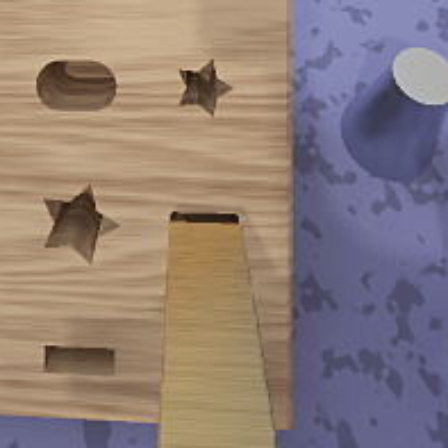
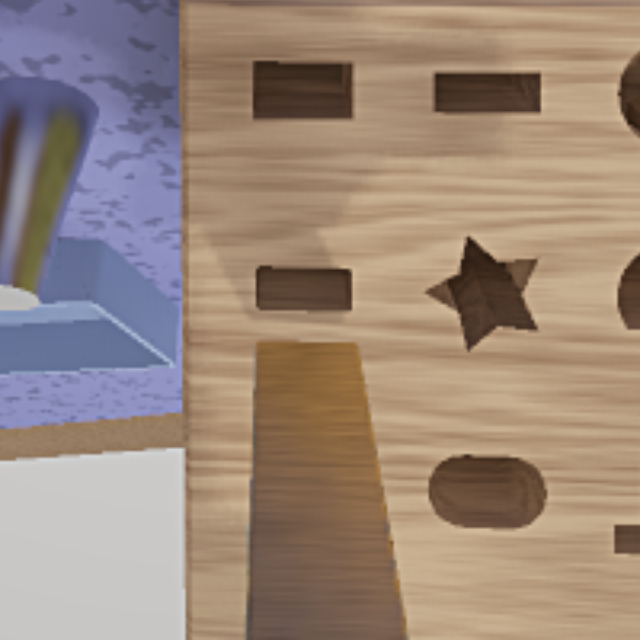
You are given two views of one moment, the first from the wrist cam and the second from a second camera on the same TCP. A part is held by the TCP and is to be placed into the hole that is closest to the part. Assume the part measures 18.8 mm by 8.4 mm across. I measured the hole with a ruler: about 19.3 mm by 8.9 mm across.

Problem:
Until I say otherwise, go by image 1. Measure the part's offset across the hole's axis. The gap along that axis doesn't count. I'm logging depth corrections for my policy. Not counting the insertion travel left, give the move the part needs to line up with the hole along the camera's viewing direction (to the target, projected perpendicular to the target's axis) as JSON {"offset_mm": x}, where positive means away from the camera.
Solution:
{"offset_mm": 6.0}
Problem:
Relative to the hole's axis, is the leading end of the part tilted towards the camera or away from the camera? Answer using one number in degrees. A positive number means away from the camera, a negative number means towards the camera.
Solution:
0
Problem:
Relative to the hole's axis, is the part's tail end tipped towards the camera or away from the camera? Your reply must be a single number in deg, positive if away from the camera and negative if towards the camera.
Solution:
0
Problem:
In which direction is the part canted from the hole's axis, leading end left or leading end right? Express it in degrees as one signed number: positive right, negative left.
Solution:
0
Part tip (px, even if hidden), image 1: x=205, y=237
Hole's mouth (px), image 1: x=204, y=228
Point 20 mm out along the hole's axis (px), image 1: x=207, y=275
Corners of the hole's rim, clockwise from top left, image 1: x=169, y=211, x=239, y=213, x=239, y=245, x=169, y=242
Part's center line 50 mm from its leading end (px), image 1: x=215, y=413
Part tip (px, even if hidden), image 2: x=307, y=362
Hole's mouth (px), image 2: x=303, y=289
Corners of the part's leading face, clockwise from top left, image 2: x=258, y=341, x=355, y=344, x=355, y=383, x=258, y=380
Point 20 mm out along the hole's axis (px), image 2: x=307, y=349
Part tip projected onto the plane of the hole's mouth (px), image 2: x=304, y=318
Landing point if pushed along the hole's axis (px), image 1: x=203, y=207
